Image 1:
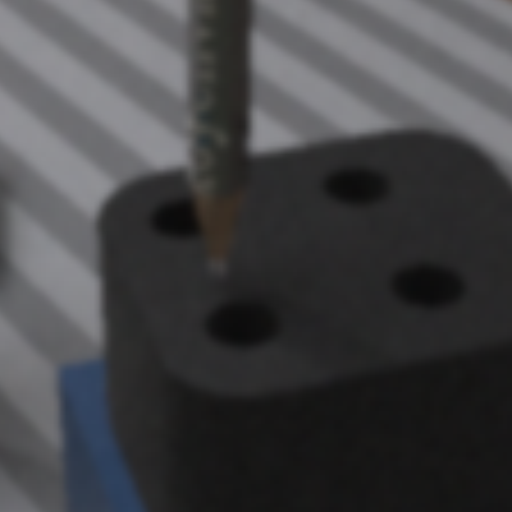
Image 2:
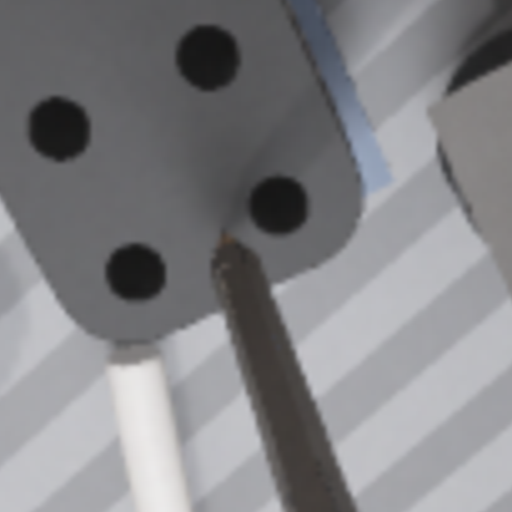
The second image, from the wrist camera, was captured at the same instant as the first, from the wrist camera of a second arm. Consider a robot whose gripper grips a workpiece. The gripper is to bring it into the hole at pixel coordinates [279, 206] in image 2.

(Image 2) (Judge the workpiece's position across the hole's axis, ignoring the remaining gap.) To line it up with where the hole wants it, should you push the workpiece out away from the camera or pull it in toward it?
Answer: Pull in
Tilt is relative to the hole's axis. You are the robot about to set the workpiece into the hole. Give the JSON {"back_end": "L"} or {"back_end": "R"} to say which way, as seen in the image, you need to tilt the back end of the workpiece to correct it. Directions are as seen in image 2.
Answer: {"back_end": "L"}
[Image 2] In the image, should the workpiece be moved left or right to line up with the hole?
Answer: Right
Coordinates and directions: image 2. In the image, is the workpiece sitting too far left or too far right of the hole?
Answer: Left
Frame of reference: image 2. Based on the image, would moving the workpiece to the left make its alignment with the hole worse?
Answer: Yes
